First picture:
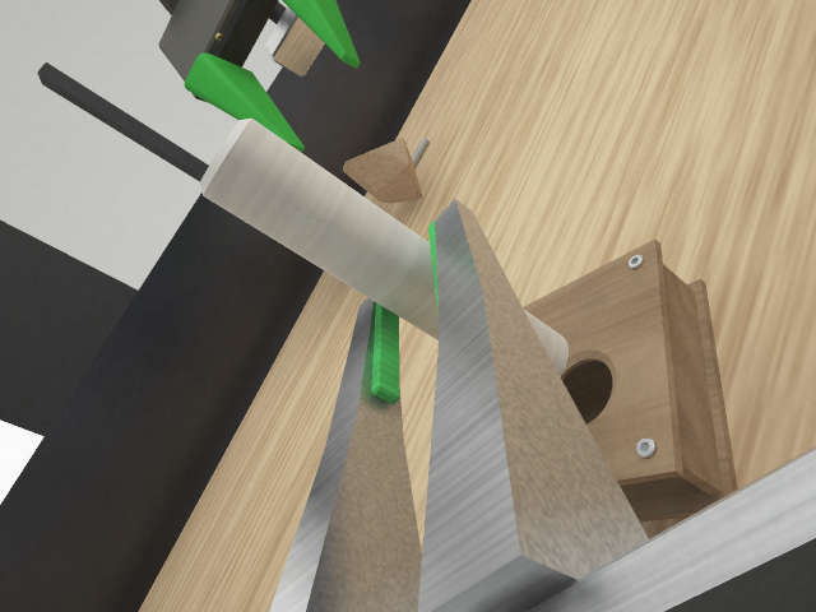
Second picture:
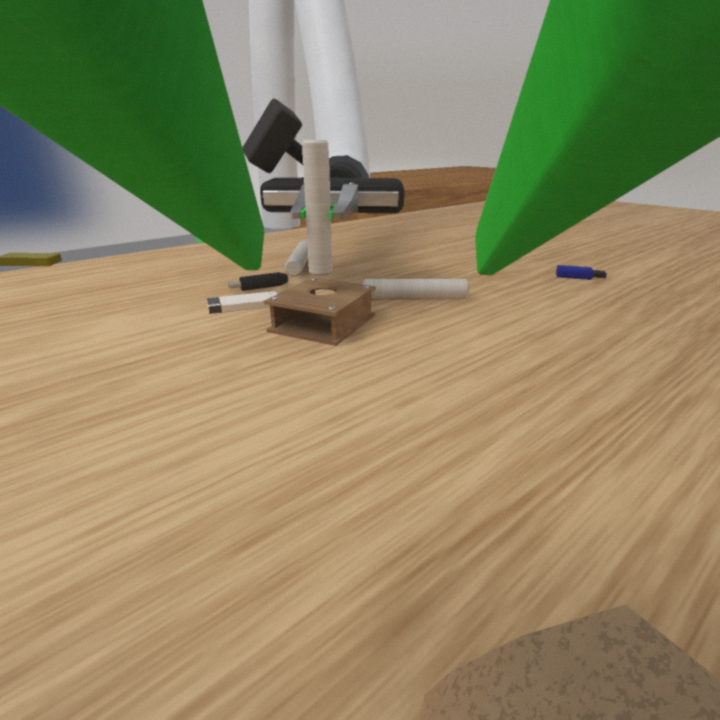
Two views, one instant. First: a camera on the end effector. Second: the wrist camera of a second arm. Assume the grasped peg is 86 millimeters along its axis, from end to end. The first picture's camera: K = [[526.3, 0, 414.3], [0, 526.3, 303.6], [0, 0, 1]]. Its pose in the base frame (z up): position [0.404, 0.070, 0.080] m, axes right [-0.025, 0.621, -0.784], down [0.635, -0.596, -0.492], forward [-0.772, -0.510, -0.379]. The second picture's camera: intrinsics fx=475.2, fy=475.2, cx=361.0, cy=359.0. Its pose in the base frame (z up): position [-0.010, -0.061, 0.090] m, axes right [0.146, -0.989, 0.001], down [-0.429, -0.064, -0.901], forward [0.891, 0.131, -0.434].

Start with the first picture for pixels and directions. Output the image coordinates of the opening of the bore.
(577, 390)

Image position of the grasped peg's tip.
(545, 366)

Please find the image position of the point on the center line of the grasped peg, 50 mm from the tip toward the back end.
(379, 257)

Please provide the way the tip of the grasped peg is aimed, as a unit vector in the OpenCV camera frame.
[0.78, 0.50, 0.38]

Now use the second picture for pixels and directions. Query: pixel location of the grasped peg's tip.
(320, 273)

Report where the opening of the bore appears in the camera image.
(322, 290)

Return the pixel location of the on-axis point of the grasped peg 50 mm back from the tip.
(317, 199)

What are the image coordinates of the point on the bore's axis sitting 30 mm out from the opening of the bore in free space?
(321, 248)

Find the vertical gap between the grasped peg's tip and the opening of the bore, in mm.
12.5 mm

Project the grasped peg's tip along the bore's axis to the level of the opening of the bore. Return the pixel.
(321, 290)

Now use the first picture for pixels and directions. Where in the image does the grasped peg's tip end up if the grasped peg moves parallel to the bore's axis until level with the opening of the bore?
(579, 388)
